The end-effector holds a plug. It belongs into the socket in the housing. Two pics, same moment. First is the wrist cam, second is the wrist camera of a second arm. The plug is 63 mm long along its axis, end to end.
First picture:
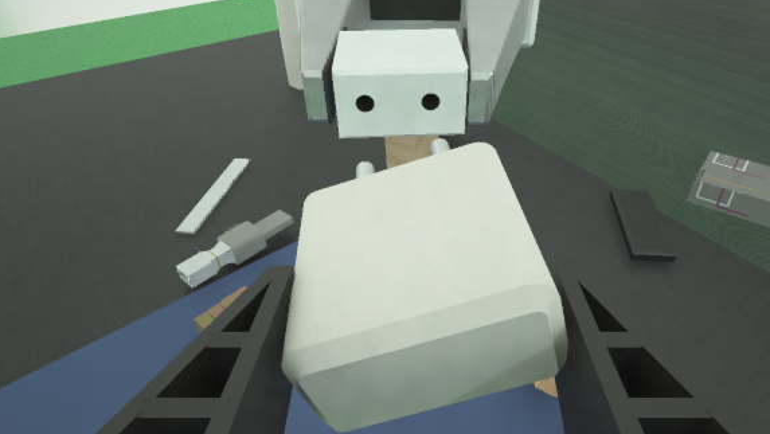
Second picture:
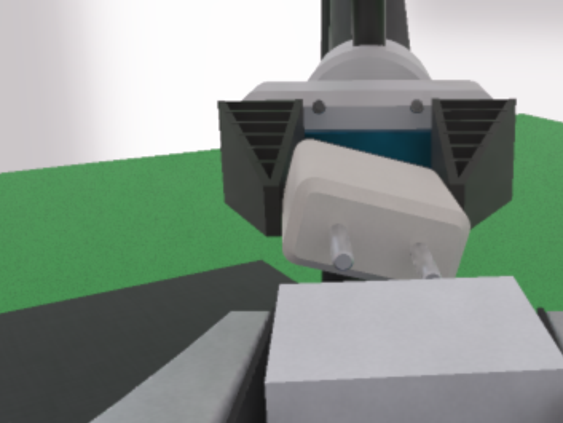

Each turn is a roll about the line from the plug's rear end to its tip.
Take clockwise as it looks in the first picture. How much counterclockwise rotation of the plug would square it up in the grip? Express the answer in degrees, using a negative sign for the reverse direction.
-16
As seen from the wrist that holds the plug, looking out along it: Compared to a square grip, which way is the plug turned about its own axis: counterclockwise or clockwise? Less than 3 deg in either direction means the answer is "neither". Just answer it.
counterclockwise
